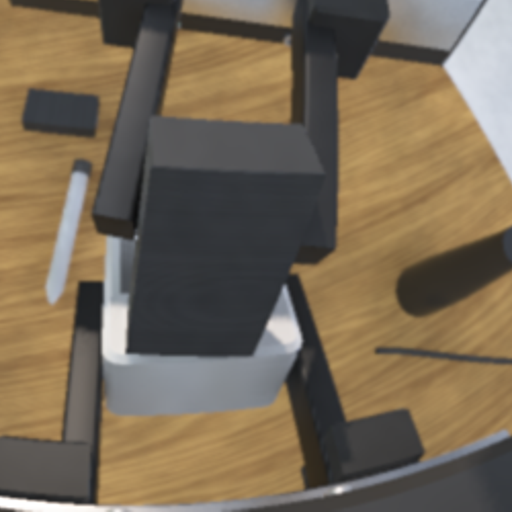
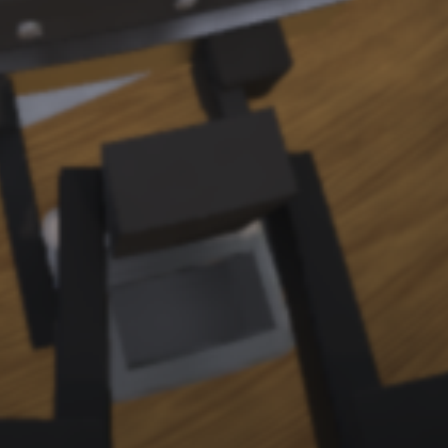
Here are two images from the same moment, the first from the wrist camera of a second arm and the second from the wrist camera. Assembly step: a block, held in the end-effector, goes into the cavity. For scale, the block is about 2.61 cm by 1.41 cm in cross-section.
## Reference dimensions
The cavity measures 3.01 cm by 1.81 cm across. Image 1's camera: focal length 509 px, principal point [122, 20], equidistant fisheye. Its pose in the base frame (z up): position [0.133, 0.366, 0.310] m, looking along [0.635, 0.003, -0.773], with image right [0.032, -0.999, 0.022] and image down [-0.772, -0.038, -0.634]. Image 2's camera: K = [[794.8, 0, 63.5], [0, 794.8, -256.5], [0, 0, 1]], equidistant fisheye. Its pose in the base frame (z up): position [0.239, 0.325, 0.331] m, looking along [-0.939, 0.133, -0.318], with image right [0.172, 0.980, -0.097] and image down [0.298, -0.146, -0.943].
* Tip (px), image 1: [188, 330]
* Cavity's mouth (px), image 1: [182, 264]
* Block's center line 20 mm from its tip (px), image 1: [204, 271]
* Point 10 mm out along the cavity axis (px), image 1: [185, 236]
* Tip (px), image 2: [169, 214]
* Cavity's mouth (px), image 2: [192, 309]
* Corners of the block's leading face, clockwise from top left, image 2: [98, 194], [224, 167], [241, 231], [111, 259]
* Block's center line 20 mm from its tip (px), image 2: [179, 199]
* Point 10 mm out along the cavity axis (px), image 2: [202, 308]
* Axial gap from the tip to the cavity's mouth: 1.0 mm
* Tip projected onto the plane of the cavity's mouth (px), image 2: [168, 214]
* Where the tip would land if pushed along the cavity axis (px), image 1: [188, 333]

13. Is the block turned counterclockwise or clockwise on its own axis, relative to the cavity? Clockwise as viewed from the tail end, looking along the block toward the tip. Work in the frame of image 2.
Clockwise

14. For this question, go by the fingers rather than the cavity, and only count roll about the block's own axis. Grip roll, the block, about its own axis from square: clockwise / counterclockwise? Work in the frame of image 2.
Counterclockwise

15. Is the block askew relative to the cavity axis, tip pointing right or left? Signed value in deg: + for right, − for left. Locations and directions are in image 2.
4

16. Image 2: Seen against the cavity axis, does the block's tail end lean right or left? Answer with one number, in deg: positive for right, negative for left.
-4

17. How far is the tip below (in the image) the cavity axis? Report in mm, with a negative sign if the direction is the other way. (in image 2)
-20.4

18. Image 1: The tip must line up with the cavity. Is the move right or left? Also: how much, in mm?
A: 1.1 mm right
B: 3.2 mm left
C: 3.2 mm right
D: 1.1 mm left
B

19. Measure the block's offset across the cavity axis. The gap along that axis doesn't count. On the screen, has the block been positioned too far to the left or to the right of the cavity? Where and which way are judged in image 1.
It has been positioned too far to the right.
